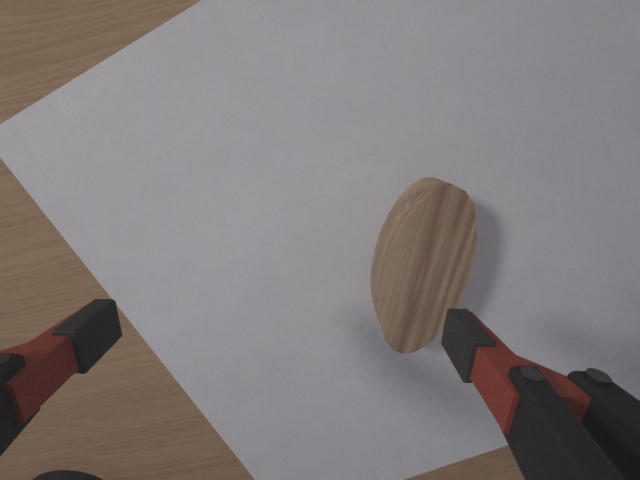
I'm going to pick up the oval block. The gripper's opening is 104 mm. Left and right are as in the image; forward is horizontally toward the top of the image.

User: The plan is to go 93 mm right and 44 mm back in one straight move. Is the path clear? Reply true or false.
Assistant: true
